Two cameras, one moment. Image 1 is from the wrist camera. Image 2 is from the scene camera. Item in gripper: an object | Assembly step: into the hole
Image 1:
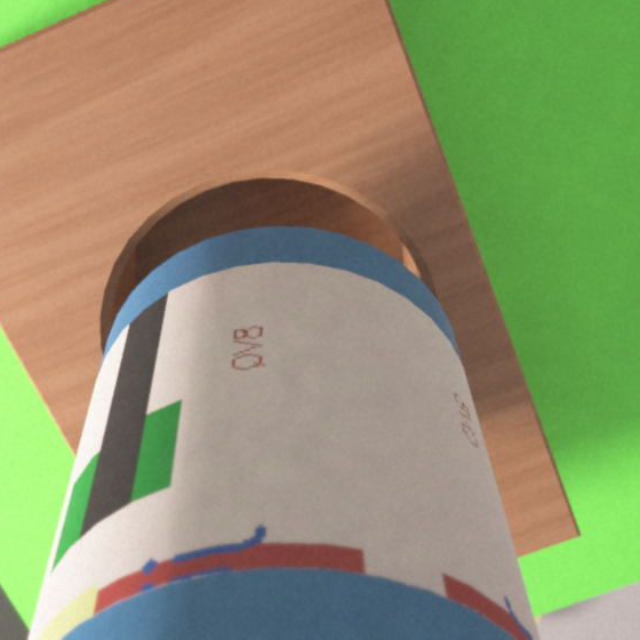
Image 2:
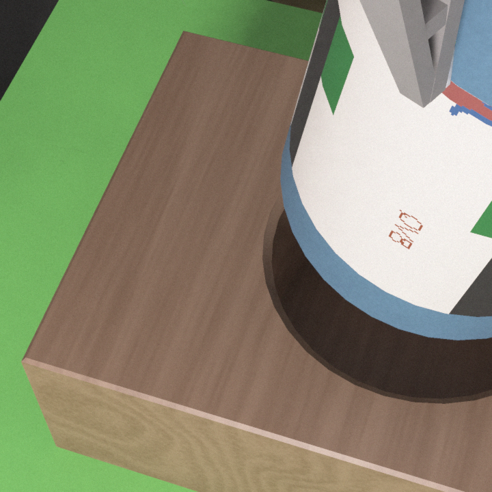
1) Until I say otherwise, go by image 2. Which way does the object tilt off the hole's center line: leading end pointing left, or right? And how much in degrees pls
Left, 9 degrees
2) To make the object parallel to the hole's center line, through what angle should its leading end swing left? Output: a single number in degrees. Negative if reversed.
-9
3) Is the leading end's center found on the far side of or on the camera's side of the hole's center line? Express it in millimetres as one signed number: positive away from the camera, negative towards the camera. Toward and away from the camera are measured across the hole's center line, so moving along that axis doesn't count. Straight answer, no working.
2
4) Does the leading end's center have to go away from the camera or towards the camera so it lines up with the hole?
Towards
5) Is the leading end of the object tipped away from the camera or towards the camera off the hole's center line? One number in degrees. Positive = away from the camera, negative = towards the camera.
5
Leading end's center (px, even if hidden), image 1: (281, 376)
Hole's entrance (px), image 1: (270, 336)
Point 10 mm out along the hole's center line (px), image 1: (271, 357)
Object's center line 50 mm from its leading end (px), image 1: (283, 588)
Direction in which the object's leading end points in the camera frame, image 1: [-0.01, -0.53, 0.85]
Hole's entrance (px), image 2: (425, 253)
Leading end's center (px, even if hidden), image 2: (439, 191)
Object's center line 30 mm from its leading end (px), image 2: (484, 112)
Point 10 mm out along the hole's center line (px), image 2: (430, 228)
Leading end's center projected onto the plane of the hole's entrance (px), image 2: (426, 245)
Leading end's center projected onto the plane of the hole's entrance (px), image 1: (280, 332)
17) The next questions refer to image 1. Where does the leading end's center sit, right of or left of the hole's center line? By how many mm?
Right, 2 mm
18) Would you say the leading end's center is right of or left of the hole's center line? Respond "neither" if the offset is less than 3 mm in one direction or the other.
neither
